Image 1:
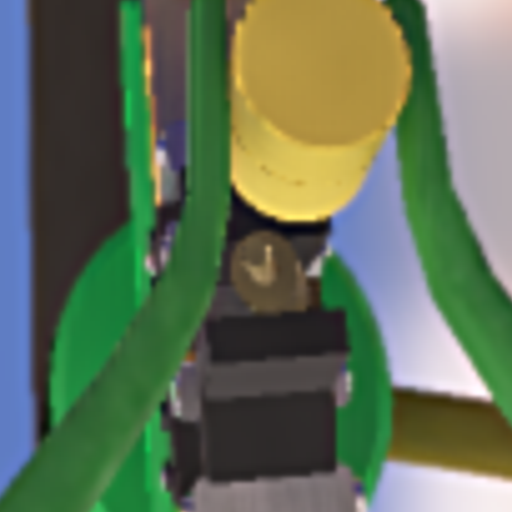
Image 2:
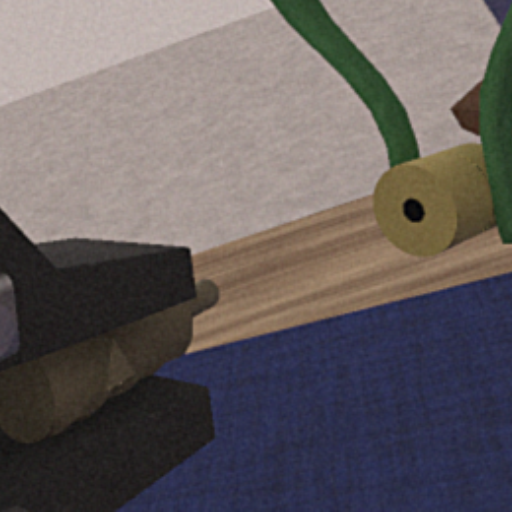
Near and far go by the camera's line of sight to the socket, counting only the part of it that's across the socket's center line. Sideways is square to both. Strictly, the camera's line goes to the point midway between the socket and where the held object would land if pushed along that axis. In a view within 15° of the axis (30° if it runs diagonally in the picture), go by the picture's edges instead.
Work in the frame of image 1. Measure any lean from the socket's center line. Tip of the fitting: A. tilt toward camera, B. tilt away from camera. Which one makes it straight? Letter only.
B

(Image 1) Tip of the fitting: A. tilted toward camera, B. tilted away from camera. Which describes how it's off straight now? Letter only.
A

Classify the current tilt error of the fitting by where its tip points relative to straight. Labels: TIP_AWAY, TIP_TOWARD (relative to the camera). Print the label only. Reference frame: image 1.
TIP_TOWARD

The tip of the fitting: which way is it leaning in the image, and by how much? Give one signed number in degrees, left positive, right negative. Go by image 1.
10°

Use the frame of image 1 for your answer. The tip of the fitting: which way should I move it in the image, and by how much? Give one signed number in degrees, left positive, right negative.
-10°
